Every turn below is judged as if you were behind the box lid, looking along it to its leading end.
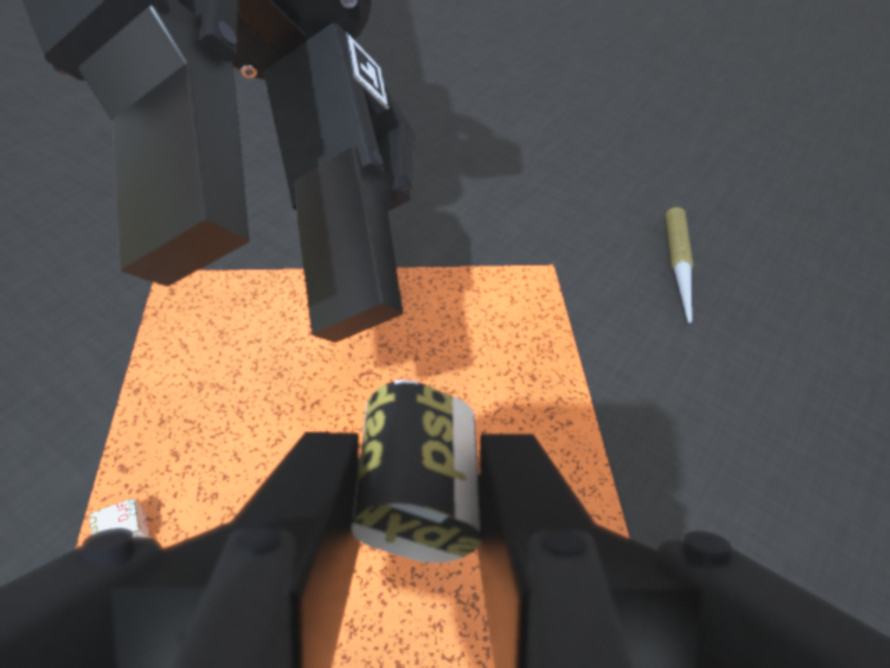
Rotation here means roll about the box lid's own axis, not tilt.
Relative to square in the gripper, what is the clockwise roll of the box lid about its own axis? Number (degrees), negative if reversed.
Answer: 32
